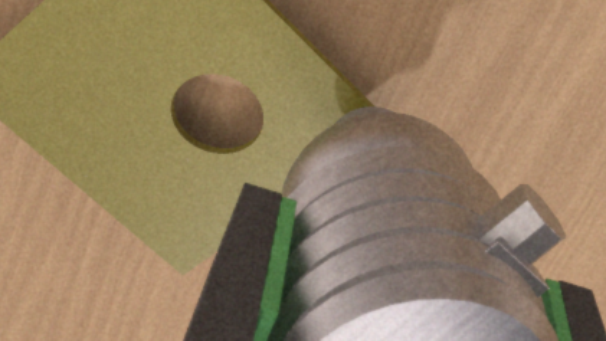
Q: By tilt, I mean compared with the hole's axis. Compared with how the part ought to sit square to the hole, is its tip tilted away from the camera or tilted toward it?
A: Away from the camera

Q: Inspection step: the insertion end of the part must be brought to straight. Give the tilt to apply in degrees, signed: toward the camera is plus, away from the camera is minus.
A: 6°

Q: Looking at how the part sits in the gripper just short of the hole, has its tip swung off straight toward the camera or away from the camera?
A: Its tip has swung 6° away from the camera.

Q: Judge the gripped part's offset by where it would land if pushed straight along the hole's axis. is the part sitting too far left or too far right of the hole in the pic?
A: too far right

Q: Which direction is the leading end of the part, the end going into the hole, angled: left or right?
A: left

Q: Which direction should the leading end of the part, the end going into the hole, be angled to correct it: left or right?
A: right

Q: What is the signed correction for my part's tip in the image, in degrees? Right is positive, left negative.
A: 10°
